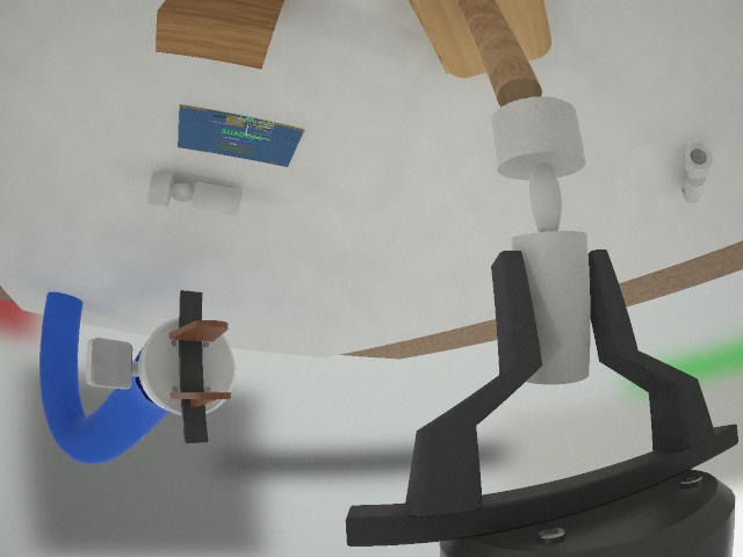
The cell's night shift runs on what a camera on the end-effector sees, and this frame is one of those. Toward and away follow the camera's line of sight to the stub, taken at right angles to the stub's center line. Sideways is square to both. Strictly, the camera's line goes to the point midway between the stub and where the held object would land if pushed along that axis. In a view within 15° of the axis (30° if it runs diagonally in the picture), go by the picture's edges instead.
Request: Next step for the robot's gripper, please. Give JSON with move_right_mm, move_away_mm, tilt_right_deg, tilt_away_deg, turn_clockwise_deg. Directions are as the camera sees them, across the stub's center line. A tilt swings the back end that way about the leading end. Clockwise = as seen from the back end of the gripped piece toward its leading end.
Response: {"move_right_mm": -1.5, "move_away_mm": -1.6, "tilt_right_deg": 10, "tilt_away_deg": -15, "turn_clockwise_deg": 0}
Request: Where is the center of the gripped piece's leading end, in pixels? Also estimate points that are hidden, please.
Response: (533, 117)
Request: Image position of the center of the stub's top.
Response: (519, 95)
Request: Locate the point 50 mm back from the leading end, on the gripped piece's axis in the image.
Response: (552, 306)
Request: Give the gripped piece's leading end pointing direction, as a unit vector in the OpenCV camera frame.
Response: [-0.03, -1.00, 0.04]
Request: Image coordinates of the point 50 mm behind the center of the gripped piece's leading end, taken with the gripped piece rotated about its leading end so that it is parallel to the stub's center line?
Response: (587, 297)
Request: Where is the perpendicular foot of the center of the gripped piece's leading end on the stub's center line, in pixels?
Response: (527, 115)
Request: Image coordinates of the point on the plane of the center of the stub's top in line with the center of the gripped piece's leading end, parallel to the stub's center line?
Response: (526, 97)
